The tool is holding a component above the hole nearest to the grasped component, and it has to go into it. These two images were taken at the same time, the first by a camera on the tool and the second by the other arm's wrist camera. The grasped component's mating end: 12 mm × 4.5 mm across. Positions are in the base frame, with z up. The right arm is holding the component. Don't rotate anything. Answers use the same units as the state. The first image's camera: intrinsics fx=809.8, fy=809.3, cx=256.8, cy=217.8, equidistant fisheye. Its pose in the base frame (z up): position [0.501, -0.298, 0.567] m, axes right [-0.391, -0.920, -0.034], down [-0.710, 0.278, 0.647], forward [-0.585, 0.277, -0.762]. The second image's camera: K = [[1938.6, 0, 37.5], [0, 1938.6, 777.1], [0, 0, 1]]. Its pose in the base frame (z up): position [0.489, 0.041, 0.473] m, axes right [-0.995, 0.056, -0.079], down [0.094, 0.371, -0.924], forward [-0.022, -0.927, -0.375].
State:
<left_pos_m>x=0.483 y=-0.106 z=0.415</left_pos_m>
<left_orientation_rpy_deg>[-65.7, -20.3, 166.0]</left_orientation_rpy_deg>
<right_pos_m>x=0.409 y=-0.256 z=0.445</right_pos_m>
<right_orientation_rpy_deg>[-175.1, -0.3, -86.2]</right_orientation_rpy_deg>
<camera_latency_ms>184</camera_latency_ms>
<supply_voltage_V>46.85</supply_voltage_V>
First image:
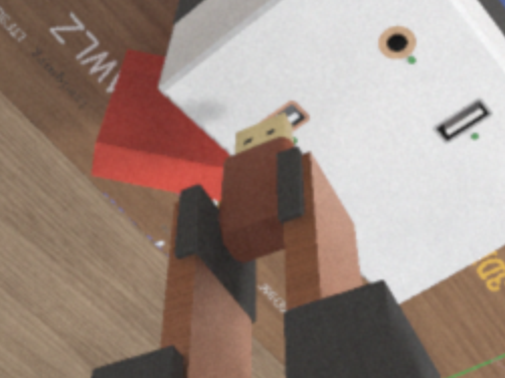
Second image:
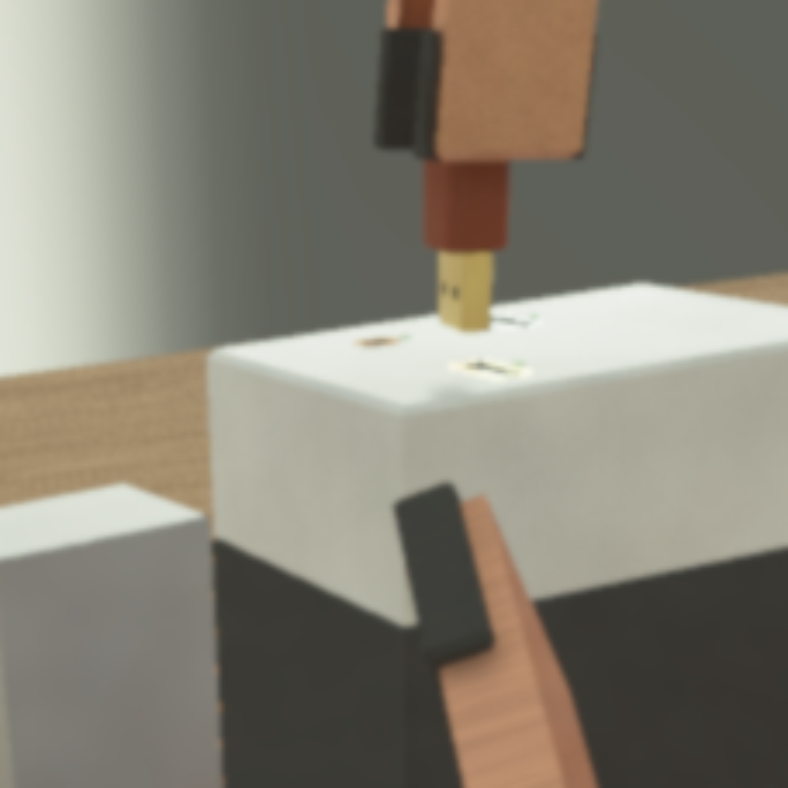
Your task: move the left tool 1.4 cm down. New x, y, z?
x=0.483 y=-0.106 z=0.401
